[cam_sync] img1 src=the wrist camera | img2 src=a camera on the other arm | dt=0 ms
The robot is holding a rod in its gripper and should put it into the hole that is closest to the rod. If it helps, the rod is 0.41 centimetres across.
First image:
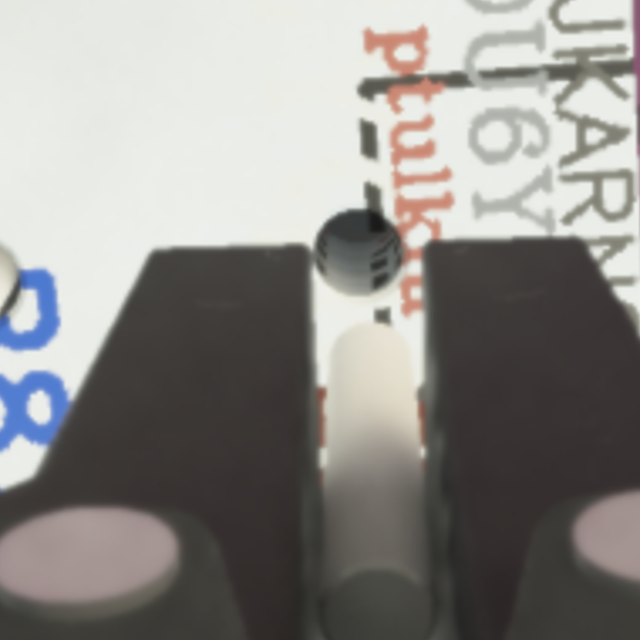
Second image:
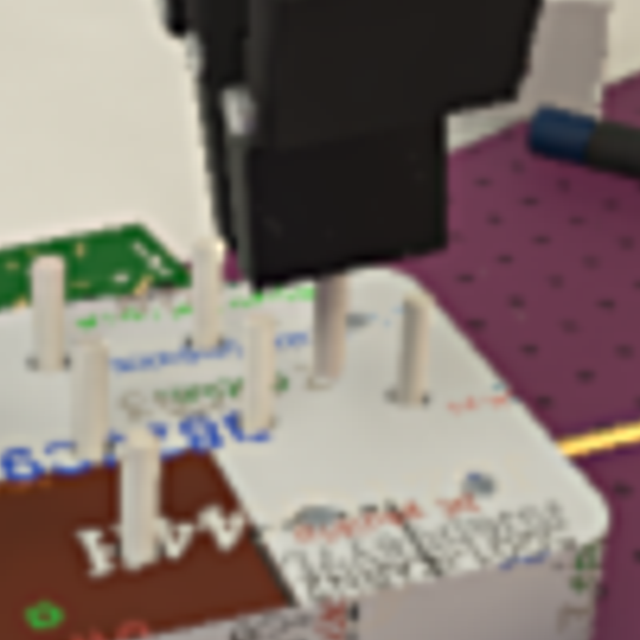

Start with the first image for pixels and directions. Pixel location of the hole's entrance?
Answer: (358, 254)

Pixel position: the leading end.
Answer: (370, 361)

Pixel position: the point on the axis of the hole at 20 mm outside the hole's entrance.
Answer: (359, 354)

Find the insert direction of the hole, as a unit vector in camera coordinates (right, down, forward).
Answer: [-0.02, -0.26, 0.96]

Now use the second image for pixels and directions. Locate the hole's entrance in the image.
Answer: (315, 514)

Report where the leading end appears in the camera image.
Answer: (326, 372)

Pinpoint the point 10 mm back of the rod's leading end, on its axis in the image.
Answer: (330, 299)

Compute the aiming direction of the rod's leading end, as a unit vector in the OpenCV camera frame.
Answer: [-0.10, 0.89, 0.45]

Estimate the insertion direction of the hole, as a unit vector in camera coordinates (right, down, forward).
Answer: [-0.10, 0.89, 0.45]

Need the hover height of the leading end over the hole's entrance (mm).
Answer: 21.2

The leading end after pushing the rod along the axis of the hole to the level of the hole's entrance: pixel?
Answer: (316, 516)

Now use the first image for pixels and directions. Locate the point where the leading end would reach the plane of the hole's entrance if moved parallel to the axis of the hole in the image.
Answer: (367, 254)

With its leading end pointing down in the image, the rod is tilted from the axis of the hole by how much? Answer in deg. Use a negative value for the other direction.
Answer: 0

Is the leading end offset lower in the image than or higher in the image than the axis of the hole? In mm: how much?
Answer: 0.0 mm
